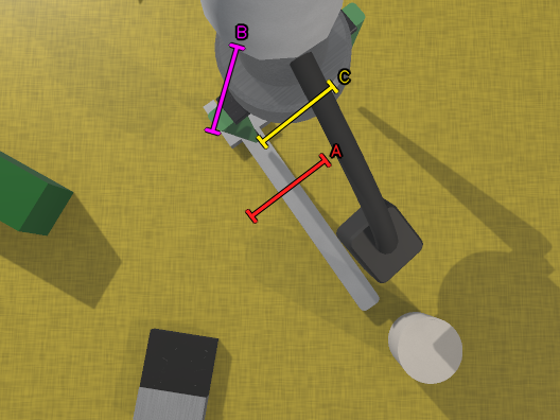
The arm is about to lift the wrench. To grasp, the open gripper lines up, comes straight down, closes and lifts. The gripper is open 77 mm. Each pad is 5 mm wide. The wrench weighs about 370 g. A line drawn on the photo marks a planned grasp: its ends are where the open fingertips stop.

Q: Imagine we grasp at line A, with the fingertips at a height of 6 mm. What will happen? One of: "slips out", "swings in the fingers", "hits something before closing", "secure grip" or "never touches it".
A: secure grip
